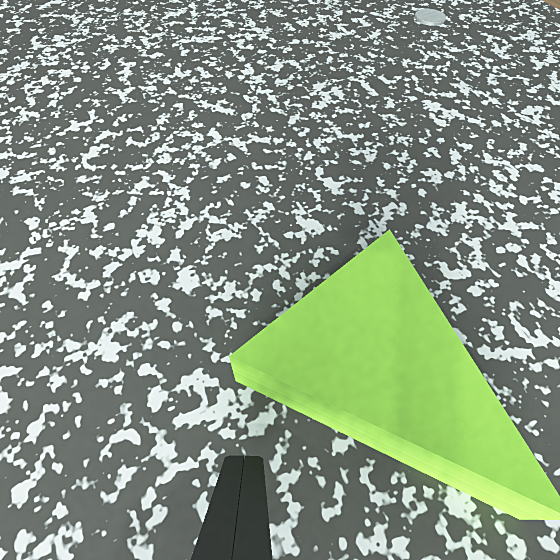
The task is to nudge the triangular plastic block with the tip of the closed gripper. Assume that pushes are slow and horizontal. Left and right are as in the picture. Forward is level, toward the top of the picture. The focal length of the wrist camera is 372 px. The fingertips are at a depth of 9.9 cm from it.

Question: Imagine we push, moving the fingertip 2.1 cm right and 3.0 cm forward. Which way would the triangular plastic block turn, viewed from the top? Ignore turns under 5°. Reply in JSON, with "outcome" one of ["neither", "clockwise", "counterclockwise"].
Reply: {"outcome": "clockwise"}

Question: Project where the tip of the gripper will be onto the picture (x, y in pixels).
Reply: (317, 358)

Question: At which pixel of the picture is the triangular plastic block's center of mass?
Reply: (377, 361)

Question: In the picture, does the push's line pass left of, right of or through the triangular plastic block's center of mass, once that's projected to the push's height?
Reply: Left of it

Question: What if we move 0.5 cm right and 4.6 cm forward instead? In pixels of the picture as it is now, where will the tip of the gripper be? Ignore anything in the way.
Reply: (267, 310)
